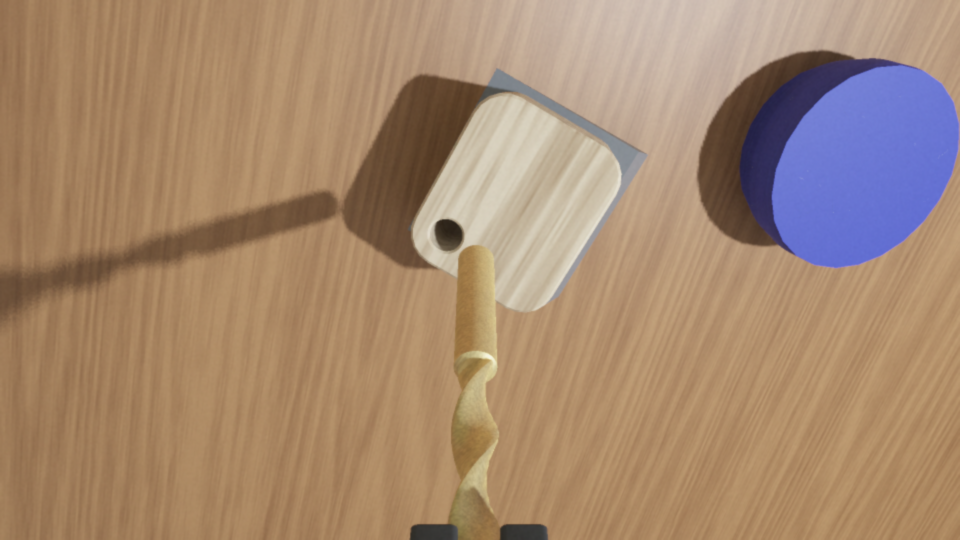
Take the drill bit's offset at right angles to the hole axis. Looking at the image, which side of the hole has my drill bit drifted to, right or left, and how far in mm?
Right, 13 mm
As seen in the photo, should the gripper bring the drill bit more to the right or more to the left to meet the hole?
It should bring it more to the left.
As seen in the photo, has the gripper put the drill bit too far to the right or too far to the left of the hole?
It has put it too far to the right.
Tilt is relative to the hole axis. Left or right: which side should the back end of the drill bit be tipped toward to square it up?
Left
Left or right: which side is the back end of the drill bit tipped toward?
Right
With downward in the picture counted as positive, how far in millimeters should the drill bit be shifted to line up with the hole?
-2 mm
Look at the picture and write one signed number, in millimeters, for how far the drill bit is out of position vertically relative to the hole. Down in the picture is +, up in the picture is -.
+2 mm
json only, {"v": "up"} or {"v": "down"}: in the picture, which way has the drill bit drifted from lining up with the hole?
{"v": "down"}
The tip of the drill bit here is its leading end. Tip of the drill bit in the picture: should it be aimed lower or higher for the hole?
lower
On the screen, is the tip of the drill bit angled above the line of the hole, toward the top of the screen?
Yes
